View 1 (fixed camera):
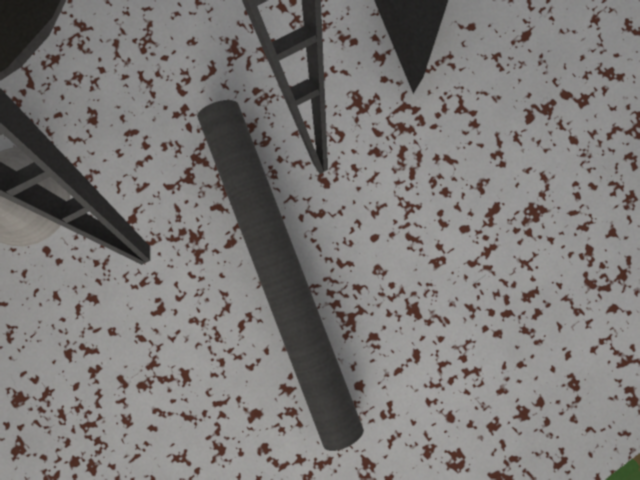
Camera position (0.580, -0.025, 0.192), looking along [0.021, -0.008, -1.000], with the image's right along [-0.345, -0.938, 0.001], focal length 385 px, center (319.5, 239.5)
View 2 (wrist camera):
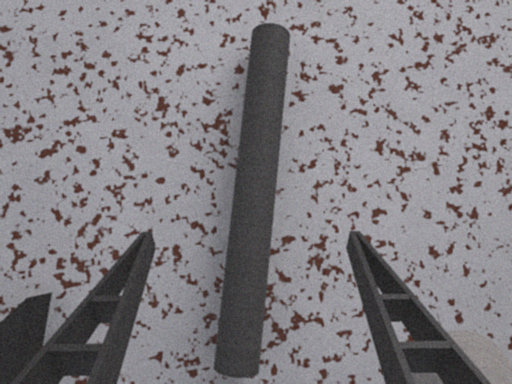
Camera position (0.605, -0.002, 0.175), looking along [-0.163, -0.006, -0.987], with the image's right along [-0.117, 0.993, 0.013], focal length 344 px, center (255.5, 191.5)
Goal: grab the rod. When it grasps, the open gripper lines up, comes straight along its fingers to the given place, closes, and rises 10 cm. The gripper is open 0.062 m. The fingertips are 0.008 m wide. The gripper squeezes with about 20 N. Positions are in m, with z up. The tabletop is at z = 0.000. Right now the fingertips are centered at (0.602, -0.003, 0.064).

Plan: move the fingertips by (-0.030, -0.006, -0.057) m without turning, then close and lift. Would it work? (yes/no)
yes

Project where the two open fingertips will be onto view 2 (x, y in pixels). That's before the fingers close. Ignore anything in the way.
(184, 180) and (309, 180)

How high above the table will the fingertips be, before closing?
0.007 m
